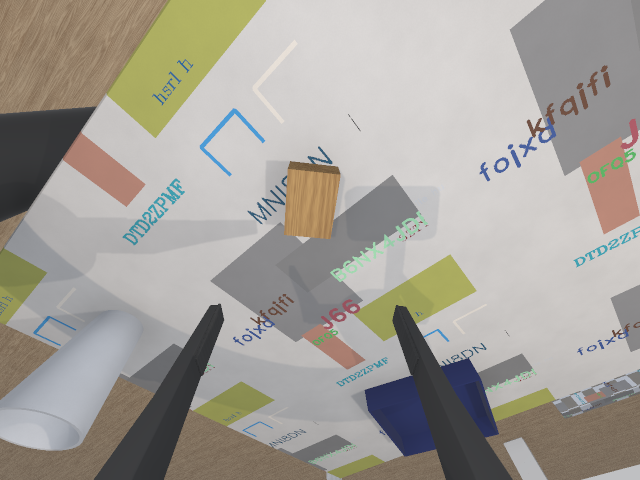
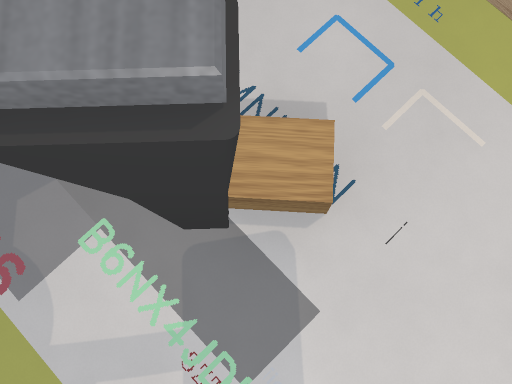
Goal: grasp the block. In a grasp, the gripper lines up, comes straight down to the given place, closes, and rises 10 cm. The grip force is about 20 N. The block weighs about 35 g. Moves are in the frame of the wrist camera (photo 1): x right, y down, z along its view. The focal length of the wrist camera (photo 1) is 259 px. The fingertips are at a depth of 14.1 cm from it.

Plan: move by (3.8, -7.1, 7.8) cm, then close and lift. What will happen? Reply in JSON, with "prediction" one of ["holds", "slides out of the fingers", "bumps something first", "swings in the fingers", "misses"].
{"prediction": "bumps something first"}

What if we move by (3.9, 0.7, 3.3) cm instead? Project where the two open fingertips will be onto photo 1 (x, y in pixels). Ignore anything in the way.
(299, 307) and (437, 308)

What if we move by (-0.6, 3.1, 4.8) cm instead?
(238, 336) and (366, 336)

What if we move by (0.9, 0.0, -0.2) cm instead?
(239, 312) and (411, 313)

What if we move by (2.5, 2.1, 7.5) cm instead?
(287, 312) and (398, 313)
